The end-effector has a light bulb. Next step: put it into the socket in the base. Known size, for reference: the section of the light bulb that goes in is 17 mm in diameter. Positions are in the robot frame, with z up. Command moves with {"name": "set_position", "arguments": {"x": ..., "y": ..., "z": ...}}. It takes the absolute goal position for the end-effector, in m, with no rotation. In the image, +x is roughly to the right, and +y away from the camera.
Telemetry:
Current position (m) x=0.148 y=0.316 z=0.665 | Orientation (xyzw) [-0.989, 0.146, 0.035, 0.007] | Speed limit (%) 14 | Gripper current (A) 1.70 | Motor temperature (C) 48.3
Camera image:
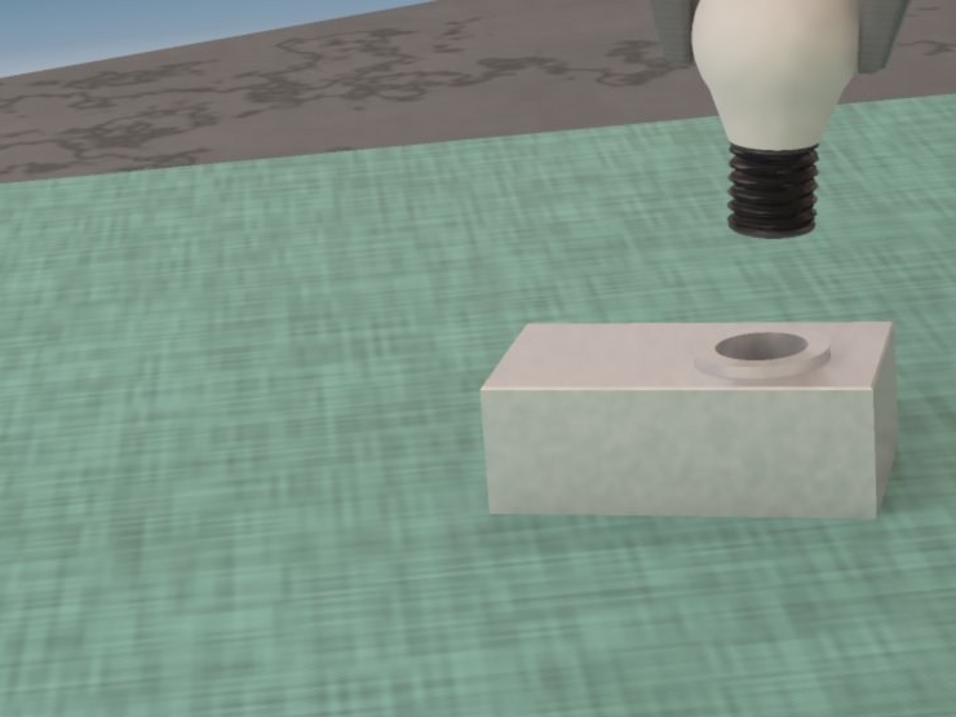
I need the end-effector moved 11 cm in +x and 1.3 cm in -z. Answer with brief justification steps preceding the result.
Now at x=0.148 y=0.316 z=0.665
Move by x=0.110 y=0.000 z=-0.013
x: 0.148 + 0.110 = 0.258
y: 0.316 + 0.000 = 0.316
z: 0.665 - 0.013 = 0.652
Answer: {"name": "set_position", "arguments": {"x": 0.258, "y": 0.316, "z": 0.652}}
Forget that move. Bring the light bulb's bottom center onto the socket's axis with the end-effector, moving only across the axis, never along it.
{"name": "set_position", "arguments": {"x": 0.145, "y": 0.312, "z": 0.665}}
